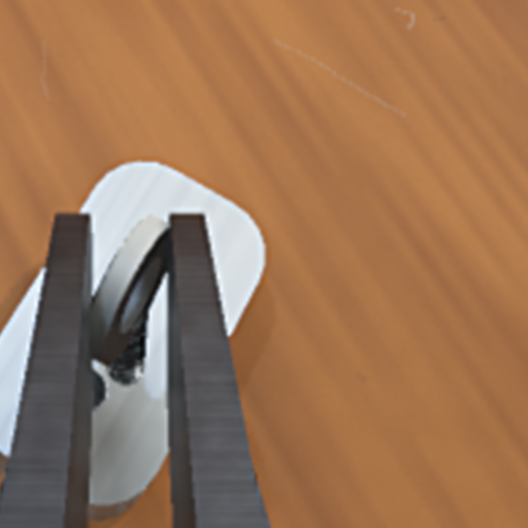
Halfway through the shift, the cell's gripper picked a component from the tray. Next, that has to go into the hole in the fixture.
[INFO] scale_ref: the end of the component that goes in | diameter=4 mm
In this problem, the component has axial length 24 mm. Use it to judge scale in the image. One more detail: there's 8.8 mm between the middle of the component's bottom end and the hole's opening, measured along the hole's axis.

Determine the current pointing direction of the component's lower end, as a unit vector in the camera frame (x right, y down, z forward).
[-0.02, 0.66, 0.75]
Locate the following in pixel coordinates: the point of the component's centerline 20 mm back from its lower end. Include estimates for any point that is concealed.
(130, 274)
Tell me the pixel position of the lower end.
(125, 368)
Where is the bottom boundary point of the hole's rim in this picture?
(84, 411)
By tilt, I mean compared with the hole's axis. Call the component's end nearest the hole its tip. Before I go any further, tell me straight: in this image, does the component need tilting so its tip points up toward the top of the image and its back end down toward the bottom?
Yes
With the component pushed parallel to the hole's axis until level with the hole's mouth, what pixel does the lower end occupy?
(118, 388)
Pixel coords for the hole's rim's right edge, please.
(106, 389)
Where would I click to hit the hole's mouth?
(85, 389)
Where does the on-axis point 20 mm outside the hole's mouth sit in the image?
(98, 339)
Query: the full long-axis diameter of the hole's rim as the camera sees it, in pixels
44 px
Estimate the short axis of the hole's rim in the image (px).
42 px
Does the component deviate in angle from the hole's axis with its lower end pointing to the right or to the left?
right
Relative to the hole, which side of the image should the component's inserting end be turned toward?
Left
